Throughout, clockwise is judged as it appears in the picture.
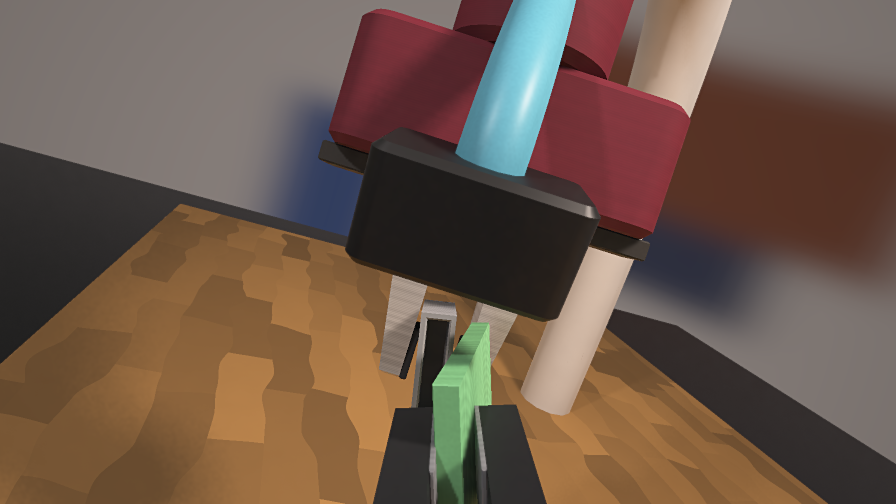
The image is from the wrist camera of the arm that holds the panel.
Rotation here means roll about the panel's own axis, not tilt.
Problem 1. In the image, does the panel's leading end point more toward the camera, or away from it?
away

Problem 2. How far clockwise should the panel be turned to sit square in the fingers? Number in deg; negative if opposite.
0
